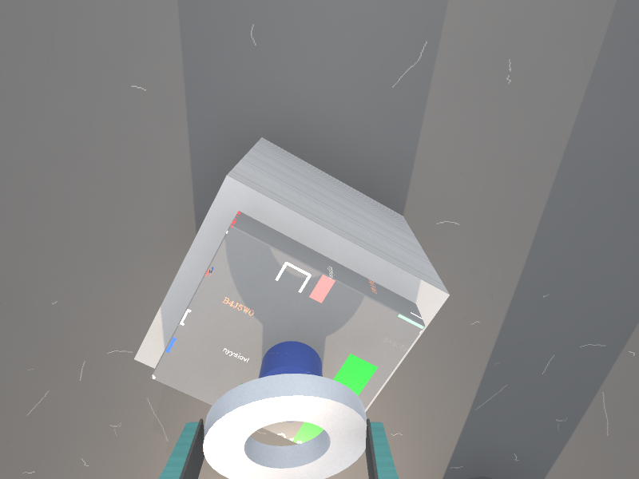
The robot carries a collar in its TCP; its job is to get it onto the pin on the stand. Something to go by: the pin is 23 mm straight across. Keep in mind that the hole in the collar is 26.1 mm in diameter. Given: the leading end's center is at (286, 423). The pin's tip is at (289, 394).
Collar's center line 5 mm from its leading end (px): (287, 438)
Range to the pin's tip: 17.4 cm
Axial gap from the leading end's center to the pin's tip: 15.6 mm
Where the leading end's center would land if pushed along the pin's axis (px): (289, 392)

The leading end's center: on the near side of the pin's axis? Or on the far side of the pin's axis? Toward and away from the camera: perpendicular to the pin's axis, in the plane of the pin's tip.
Near side

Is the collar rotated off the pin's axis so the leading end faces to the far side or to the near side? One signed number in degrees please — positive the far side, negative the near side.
-17

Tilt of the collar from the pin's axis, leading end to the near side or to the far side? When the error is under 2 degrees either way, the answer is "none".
Near side
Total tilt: 19 degrees
